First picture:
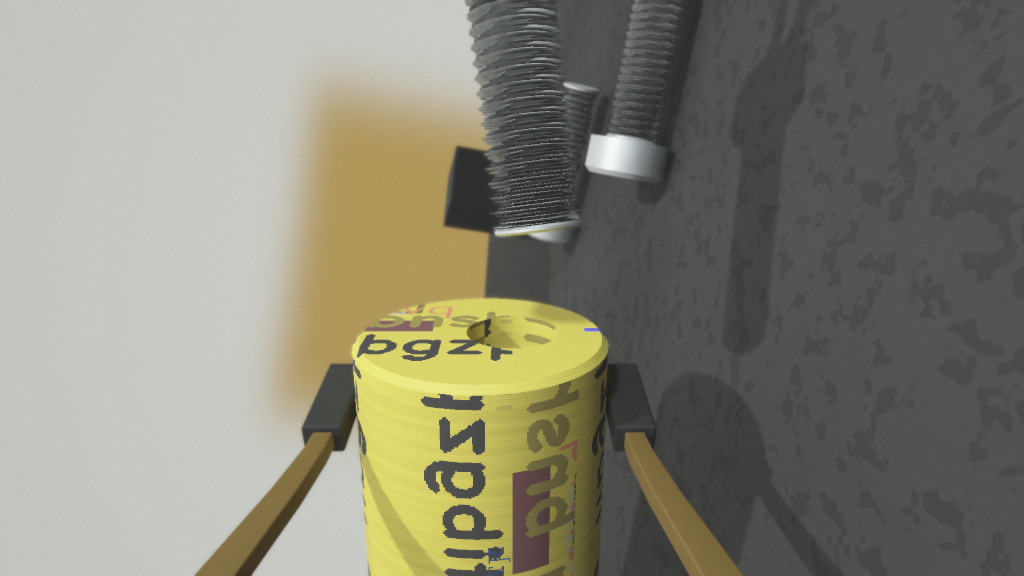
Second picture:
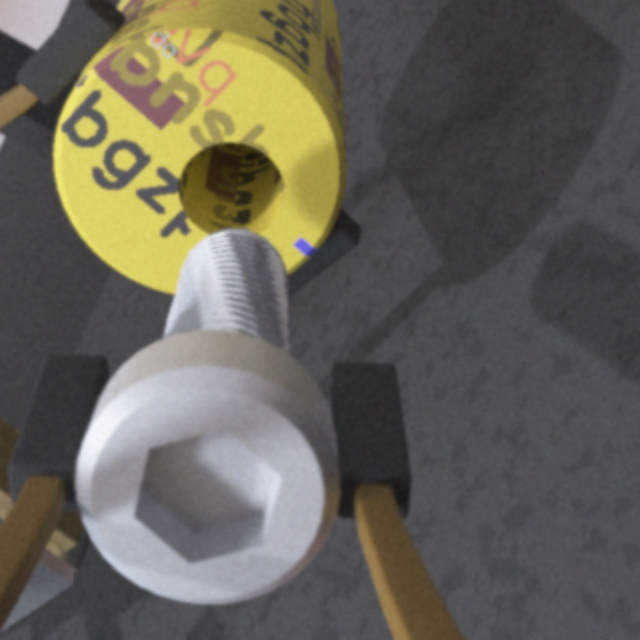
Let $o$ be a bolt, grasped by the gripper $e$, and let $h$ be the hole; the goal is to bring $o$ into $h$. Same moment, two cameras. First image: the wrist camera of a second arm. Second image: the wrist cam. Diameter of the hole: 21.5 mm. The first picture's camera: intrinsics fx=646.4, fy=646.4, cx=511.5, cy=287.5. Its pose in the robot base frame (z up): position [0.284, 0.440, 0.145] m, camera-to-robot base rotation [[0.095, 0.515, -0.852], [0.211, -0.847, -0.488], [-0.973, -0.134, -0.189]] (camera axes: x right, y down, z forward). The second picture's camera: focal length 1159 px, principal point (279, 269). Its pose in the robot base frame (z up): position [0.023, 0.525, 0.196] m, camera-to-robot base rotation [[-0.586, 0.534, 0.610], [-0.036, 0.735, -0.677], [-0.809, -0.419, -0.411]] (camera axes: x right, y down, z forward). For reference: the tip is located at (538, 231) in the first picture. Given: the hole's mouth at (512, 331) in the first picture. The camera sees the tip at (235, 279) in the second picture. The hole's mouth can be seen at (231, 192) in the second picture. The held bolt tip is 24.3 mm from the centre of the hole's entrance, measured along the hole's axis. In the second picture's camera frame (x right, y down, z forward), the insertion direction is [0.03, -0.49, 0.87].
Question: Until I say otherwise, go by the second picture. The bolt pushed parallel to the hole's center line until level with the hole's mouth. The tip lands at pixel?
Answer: (243, 219)
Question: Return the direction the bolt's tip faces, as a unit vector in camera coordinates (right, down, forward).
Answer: [0.00, -0.30, 0.96]
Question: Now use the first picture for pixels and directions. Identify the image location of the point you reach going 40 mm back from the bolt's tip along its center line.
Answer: (516, 42)
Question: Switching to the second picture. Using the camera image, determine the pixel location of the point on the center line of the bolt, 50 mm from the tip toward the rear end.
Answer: (221, 386)
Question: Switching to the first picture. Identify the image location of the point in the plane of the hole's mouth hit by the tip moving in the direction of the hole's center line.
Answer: (537, 335)
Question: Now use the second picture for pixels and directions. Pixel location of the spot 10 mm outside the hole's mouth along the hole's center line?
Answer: (228, 214)
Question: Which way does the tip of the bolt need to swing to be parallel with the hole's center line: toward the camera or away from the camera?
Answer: toward
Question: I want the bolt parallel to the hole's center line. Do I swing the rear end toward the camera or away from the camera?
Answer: away
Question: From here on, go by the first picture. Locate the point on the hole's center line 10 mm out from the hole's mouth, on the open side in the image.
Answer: (512, 290)
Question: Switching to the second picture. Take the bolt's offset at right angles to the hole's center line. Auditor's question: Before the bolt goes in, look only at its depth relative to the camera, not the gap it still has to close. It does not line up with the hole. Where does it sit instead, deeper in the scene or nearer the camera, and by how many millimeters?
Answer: Deeper in the scene, 6 mm
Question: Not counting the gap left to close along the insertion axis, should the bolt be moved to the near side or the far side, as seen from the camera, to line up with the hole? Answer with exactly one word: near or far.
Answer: near
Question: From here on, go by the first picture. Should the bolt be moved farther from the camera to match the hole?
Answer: Yes
